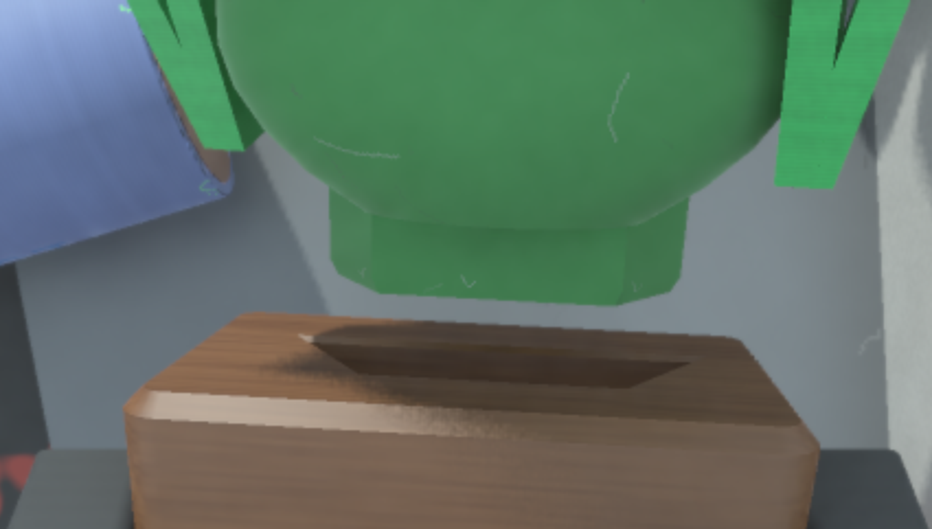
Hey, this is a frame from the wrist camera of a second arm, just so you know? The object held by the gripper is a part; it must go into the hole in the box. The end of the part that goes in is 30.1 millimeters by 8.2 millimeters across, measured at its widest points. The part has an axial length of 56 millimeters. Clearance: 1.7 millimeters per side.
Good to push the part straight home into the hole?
No. Move the part 3.2 mm further from the camera. Then guide it straight in.
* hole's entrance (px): (495, 362)
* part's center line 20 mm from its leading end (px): (511, 22)
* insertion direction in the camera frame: [-0.04, 0.92, 0.38]
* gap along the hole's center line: 6.8 mm
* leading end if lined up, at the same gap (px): (499, 284)
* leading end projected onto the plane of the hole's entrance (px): (495, 371)
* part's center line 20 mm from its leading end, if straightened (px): (511, 22)
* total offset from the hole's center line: 3.2 mm
